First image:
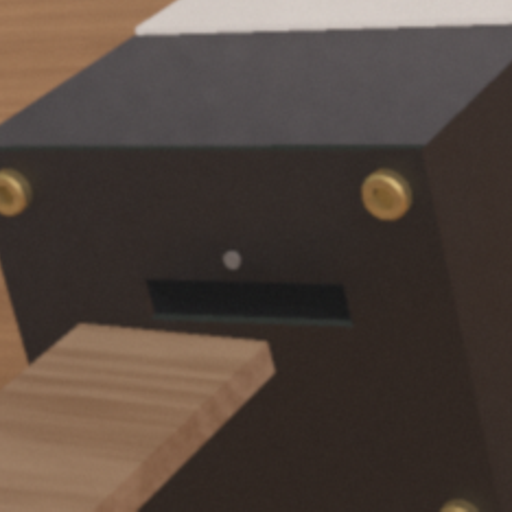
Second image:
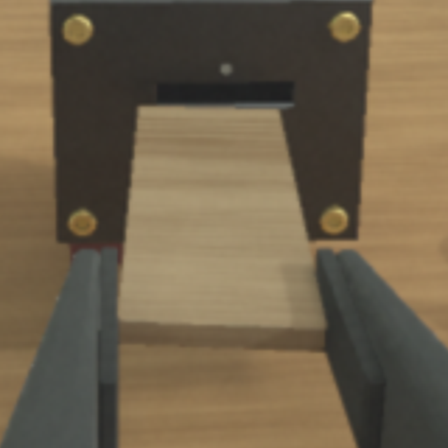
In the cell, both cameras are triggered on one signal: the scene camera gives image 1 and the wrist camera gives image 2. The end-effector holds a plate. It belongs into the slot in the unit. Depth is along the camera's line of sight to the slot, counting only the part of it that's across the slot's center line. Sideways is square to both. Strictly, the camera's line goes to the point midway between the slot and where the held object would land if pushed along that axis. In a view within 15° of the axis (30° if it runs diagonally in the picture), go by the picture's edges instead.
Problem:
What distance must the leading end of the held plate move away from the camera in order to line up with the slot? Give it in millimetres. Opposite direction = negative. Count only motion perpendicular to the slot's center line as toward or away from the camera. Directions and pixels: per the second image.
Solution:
0.0
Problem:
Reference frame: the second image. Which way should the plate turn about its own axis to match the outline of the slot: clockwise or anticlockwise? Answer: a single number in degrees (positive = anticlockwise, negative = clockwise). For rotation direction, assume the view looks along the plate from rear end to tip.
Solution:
1
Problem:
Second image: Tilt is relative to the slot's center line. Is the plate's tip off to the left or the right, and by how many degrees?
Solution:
The right, 4°
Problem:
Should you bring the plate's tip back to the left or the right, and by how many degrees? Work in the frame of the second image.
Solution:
The left, 4°
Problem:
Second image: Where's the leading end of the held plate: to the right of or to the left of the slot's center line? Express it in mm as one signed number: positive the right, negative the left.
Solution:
-4.2
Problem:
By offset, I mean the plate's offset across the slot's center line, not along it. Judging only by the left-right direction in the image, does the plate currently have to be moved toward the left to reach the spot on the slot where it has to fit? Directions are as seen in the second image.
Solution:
No
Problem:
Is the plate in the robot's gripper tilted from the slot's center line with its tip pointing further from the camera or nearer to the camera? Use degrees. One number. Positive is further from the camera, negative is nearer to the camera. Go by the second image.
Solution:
-1
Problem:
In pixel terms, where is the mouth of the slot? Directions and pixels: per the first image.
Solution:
(243,302)
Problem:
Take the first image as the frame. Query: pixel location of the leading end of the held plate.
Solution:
(176,346)
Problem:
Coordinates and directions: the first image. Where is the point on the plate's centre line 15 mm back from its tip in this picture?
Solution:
(89,424)
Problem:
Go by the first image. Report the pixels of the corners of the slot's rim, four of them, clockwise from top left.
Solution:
(143,282), (340,287), (348,322), (152,315)
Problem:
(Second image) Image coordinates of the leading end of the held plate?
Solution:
(208,116)
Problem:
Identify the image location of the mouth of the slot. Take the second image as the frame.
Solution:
(225,95)
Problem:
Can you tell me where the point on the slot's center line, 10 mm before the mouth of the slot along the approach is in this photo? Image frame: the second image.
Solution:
(231,115)
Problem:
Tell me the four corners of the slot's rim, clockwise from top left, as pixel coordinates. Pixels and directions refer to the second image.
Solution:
(157,85), (294,83), (293,104), (157,106)
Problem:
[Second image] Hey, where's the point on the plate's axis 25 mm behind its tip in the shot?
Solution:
(211,180)
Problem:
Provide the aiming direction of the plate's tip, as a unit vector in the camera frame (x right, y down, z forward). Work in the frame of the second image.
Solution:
[0.07, -0.31, 0.95]
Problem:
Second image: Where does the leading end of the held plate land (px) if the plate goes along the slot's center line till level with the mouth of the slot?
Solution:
(204,100)
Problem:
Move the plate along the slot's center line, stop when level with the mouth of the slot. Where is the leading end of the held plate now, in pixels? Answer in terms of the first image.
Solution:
(216,309)
